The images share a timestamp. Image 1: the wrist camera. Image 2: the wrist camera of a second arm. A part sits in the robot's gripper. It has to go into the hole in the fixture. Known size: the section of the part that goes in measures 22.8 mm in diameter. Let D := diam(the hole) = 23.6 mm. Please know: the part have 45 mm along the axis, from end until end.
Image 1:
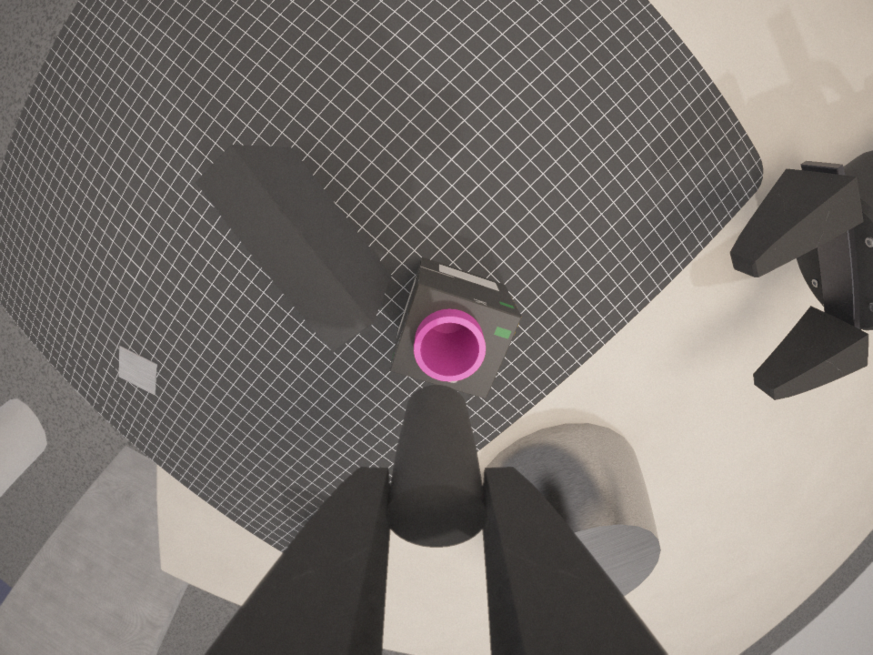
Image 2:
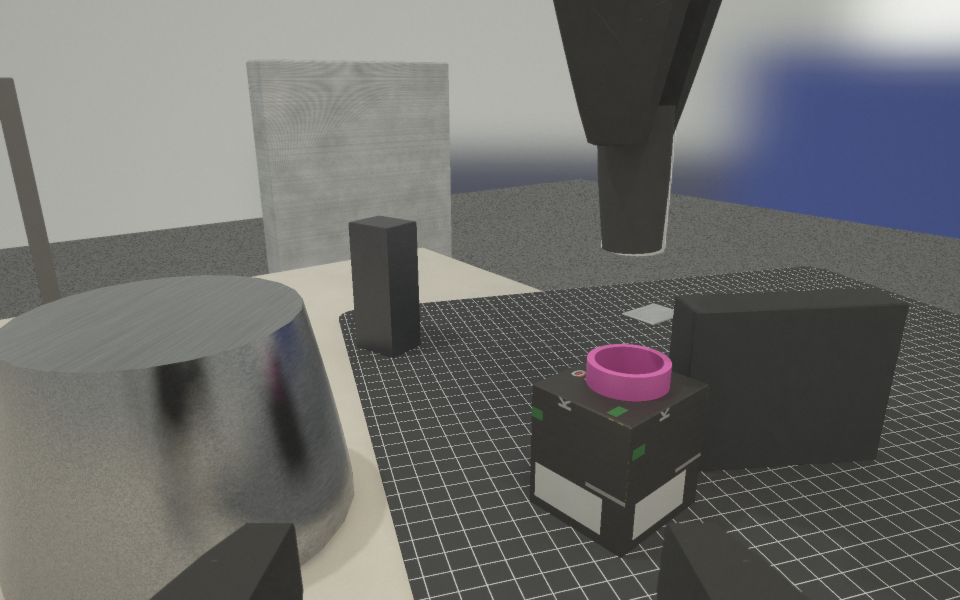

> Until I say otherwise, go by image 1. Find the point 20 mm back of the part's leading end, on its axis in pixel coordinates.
(436, 451)
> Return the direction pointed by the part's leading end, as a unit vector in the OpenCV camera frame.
[0.00, -0.42, 0.91]
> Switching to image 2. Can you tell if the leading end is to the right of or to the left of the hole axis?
Left
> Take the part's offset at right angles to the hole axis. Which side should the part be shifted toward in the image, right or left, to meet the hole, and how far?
Right, 2 mm
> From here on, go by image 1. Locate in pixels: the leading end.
(436, 410)
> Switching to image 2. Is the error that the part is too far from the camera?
Yes
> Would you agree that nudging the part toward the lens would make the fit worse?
No
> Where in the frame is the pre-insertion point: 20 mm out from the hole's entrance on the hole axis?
(633, 304)
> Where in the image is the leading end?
(631, 247)
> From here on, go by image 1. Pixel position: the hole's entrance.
(449, 350)
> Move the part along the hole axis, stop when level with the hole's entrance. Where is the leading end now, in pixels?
(436, 358)
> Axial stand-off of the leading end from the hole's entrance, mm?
38 mm
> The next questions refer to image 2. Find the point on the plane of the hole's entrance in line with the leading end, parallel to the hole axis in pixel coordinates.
(623, 352)
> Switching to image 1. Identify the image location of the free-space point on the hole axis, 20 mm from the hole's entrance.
(451, 374)
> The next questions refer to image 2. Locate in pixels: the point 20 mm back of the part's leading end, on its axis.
(633, 187)
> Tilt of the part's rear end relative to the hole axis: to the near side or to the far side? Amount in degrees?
1° to the far side
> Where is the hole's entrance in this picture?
(629, 359)
